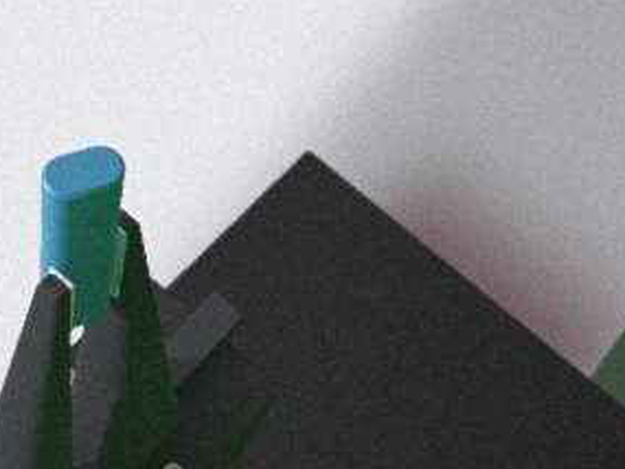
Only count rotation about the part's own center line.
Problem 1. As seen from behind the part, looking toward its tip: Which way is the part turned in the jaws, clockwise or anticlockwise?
Anticlockwise
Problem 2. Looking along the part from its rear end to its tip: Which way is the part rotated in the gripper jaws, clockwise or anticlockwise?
Anticlockwise
